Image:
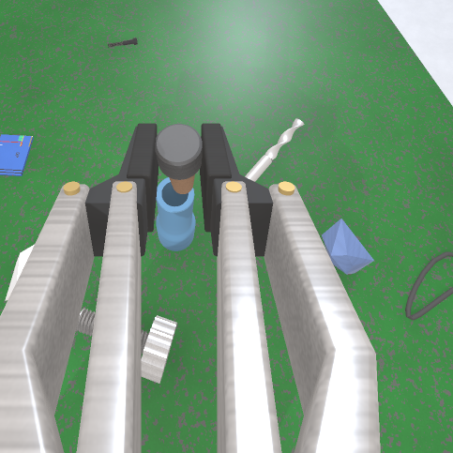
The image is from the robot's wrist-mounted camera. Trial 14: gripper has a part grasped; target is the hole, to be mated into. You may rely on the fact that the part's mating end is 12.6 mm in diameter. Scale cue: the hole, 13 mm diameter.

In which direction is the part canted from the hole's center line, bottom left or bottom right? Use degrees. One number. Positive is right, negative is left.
3.1
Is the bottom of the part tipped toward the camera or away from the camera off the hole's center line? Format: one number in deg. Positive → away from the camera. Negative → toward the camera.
0.2
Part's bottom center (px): (183,184)
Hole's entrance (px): (175,193)
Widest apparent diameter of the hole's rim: 27 px
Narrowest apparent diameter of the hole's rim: 25 px
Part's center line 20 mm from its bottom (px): (180,166)
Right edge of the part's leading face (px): (193,184)
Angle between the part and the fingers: 59.5°
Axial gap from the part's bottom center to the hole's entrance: 9.2 mm
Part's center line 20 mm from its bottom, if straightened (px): (183,165)
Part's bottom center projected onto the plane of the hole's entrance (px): (182,191)
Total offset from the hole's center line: 3.9 mm
